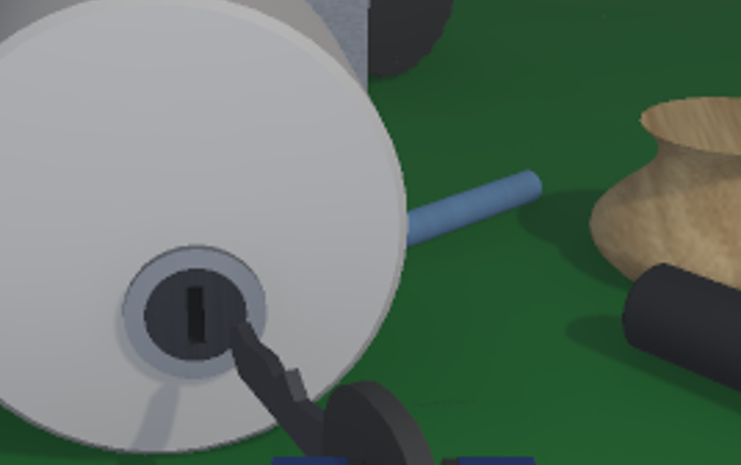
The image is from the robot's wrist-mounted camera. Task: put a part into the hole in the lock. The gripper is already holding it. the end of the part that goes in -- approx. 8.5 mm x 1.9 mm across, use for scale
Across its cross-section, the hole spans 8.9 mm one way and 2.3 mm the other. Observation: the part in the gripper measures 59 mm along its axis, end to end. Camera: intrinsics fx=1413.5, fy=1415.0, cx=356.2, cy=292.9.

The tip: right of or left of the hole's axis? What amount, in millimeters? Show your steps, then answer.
Tip at [236, 336], hole at [195, 315]
Gap along the axis ≈ 8.5 mm
Pushed straight in, it lands at [231, 310]
Its miss has a component of 36.0 px right
Scale that way ≈ 7.09 px/mm
Offset = 36.0 / 7.09 = 5.1 mm
Answer: right, 5.1 mm
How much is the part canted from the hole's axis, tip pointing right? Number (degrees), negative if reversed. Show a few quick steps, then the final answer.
Tip at [236, 336]
30 mm back along its center line: [323, 436]
If it were straight, that would be at [255, 447]
The difference has a component of 69.0 px right
At about 8.47 px/mm, that's 69.0 / 8.47 = 8.1 mm
Its tail end leans asin(8.1 / 30) = 16° that way, so its tip points left
Answer: -16
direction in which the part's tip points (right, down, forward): [-0.42, -0.37, 0.83]
